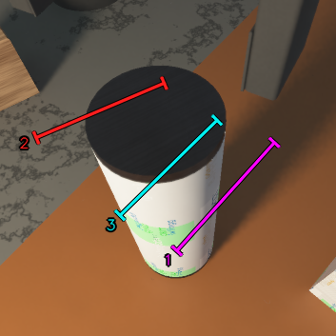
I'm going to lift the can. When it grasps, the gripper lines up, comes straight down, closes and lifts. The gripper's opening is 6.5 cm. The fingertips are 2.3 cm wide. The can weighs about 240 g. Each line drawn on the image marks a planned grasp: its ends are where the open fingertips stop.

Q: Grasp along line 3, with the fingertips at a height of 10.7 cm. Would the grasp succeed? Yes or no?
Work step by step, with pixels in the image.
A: Open fingertips: [120, 215] and [217, 120]
Way in: clear.
The fingers overlap it by 2.7 cm from their tips.
Width at the pads: 5.2 cm
Once gripped, the pads press on it head-on.
Weight: about 240 g
Center of mass: [169, 200], 0.6 cm horizontally from the middle of where it's gripped
The pads can hold that.
Answer: Yes
